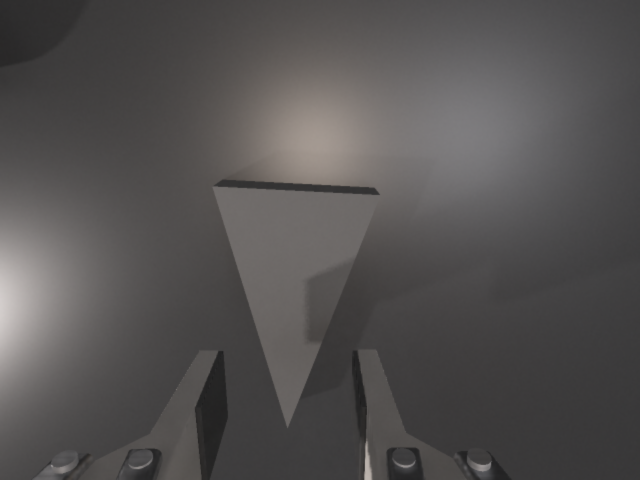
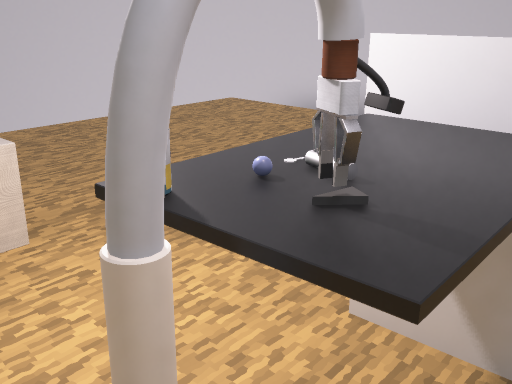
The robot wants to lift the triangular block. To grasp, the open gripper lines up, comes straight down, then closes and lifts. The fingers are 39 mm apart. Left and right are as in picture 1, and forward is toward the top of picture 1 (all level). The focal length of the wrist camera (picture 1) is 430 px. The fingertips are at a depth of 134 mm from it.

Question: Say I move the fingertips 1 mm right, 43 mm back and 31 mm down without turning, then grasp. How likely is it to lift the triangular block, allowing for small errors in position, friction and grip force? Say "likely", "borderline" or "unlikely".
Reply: likely
